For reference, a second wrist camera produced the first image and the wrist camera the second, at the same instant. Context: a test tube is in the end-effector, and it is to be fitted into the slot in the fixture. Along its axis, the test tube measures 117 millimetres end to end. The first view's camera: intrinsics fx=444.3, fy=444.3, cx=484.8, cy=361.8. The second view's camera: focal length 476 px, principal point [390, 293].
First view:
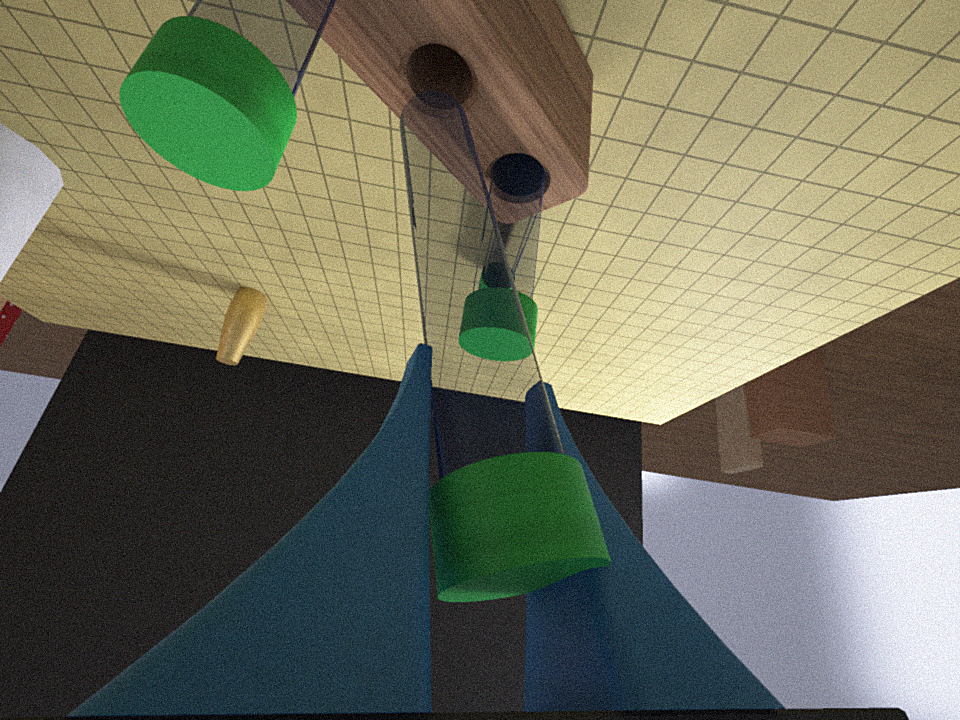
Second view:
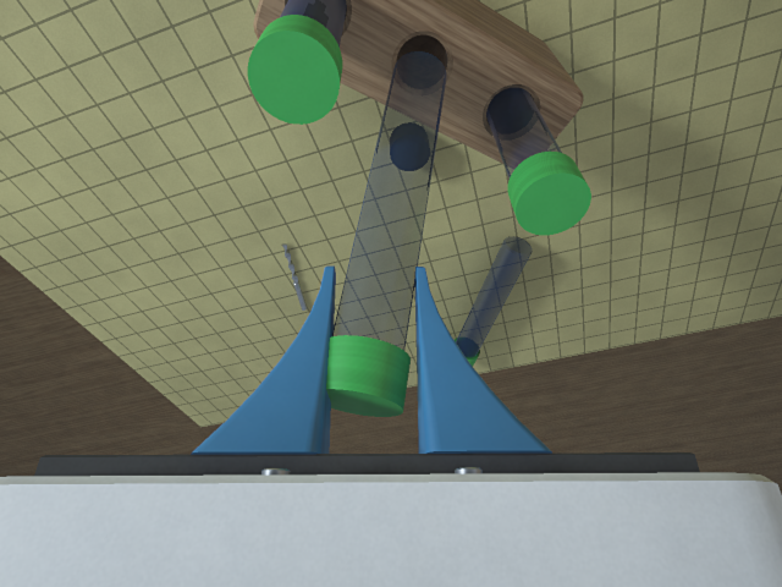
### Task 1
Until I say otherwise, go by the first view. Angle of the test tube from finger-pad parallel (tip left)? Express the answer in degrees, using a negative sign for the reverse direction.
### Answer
9

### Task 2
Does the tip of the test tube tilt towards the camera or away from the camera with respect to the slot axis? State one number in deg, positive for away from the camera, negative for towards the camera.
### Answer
17

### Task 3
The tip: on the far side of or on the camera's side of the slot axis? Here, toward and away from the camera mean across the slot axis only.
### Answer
far side

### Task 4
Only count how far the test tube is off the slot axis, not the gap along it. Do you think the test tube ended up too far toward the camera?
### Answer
No

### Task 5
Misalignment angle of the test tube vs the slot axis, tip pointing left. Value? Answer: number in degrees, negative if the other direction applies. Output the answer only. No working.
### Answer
12

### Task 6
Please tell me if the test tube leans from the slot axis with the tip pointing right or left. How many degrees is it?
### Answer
left, 12°
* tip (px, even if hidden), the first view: [433, 124]
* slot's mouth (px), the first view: [438, 83]
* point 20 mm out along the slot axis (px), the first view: [425, 132]
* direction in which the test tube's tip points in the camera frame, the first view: [-0.17, -0.81, 0.57]
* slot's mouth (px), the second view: [422, 64]
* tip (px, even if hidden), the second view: [420, 73]
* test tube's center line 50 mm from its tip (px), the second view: [398, 184]
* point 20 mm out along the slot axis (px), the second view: [425, 85]
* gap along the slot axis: 14.0 mm
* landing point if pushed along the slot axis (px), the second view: [417, 59]
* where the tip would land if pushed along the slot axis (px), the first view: [441, 91]

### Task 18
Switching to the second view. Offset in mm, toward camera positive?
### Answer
2.1 mm

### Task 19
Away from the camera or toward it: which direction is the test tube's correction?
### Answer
Away from the camera.
